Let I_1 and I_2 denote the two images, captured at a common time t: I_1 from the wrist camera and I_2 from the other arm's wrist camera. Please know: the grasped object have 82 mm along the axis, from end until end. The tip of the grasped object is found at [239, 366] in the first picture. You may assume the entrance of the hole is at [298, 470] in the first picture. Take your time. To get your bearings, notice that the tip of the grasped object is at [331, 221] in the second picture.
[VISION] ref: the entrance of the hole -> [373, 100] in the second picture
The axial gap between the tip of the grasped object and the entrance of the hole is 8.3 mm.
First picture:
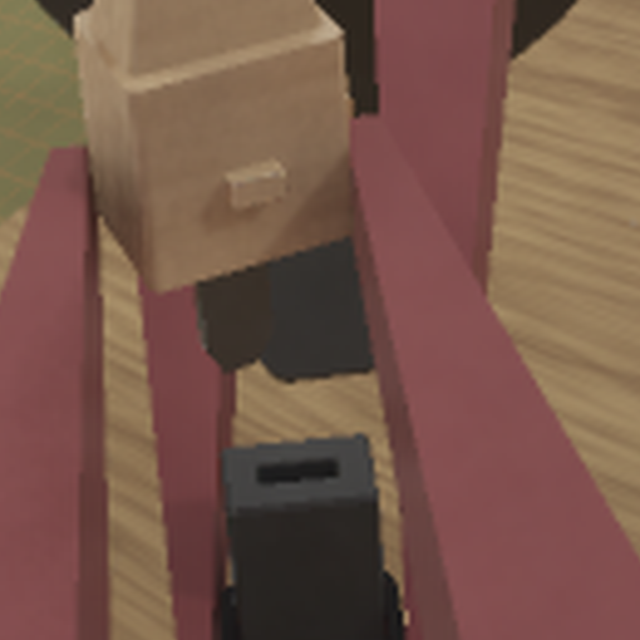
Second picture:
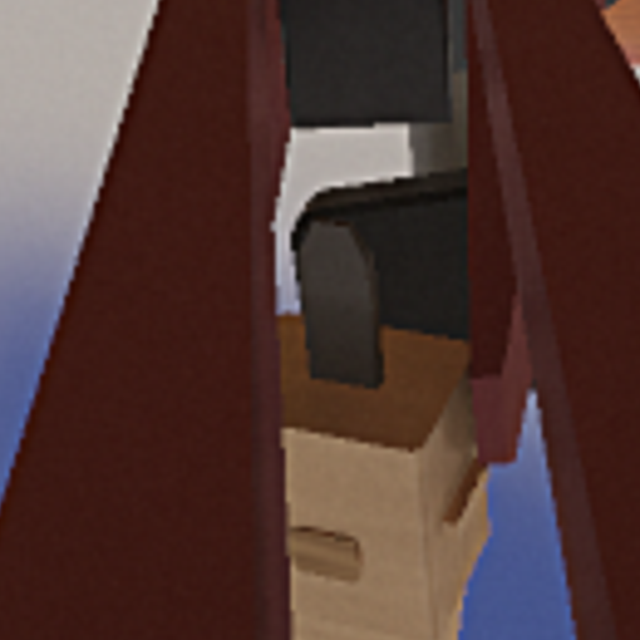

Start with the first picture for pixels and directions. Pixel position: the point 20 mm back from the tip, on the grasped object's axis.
[217, 147]

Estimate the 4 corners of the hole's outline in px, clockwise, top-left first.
[258, 465], [335, 457], [338, 475], [259, 483]

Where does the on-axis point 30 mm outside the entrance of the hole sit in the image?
[269, 153]

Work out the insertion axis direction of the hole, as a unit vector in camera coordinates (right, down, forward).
[0.09, 0.89, 0.44]

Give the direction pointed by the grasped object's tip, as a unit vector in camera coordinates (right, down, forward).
[0.09, 0.91, 0.40]

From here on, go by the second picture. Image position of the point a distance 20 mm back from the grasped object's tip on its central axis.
[354, 448]

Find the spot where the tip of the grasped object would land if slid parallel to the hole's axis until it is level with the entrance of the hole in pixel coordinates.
[321, 125]

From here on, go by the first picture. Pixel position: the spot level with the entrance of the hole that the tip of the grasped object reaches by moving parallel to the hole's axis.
[248, 448]

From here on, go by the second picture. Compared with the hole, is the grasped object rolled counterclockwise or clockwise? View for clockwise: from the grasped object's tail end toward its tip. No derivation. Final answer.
Counterclockwise

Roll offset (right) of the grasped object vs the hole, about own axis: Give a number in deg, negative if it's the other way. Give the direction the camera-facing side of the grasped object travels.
-18.6

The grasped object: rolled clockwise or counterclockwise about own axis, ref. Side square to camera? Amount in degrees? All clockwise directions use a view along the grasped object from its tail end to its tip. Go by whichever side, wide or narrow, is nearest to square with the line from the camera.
Can't tell exactly from this view: somewhere between 20.0° counterclockwise and 47.0° counterclockwise. I'd look again from closer, or from another side.

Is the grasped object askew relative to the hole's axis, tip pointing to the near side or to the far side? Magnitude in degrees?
Far side, 2.6°

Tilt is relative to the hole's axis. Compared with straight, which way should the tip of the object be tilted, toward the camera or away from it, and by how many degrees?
Toward the camera, 2.6°

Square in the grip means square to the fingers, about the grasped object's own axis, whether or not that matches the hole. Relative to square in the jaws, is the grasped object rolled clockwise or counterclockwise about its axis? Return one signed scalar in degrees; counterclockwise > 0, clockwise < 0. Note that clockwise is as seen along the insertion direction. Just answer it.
18.6

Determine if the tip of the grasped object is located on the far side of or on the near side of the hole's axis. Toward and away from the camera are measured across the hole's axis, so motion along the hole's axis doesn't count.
Near side
